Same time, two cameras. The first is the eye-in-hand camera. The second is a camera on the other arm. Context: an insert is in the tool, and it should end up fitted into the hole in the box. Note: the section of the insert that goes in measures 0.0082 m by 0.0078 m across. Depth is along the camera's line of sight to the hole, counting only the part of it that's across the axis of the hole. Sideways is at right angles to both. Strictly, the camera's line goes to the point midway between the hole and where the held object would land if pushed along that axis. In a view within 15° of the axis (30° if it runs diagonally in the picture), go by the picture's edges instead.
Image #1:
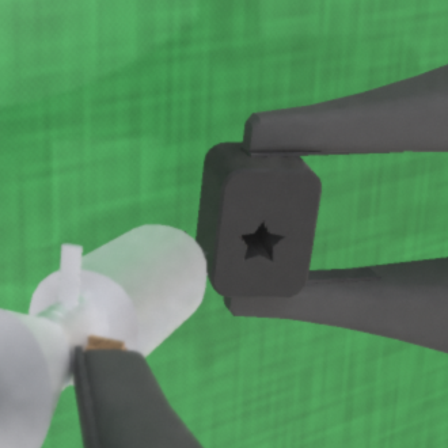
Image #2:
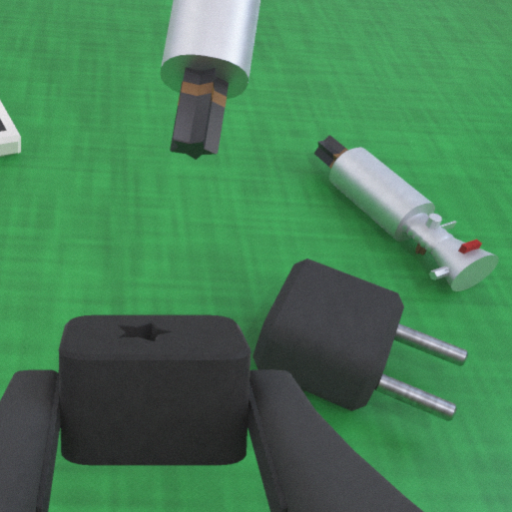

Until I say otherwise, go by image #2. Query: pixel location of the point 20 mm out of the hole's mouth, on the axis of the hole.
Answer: (143, 195)
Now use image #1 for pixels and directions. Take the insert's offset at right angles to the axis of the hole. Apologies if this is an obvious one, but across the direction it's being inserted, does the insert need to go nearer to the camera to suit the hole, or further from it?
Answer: further
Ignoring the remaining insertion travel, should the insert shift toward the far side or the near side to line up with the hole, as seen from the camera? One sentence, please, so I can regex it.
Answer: It should shift toward the far side.
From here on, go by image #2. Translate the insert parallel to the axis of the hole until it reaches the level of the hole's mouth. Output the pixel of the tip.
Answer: (188, 294)
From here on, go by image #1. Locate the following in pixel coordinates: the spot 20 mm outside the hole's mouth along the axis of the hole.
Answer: (291, 291)
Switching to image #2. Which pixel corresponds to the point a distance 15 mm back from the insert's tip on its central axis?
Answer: (205, 68)
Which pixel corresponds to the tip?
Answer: (191, 149)
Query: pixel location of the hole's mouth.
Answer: (143, 331)
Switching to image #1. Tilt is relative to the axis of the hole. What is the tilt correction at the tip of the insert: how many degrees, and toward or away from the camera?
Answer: 24° toward the camera
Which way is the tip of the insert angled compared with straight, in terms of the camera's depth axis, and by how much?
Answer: Away from the camera, 24°
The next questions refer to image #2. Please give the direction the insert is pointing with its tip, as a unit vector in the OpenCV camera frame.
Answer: [-0.18, 0.95, -0.24]
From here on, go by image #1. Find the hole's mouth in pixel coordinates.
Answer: (260, 243)
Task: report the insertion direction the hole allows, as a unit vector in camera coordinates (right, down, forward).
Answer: [0.01, -0.38, 0.93]
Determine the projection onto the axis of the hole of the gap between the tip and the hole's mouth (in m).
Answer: 0.0247
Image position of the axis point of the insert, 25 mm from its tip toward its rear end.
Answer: (133, 291)
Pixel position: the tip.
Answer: (183, 256)
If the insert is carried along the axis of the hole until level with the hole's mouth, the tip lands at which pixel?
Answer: (158, 200)
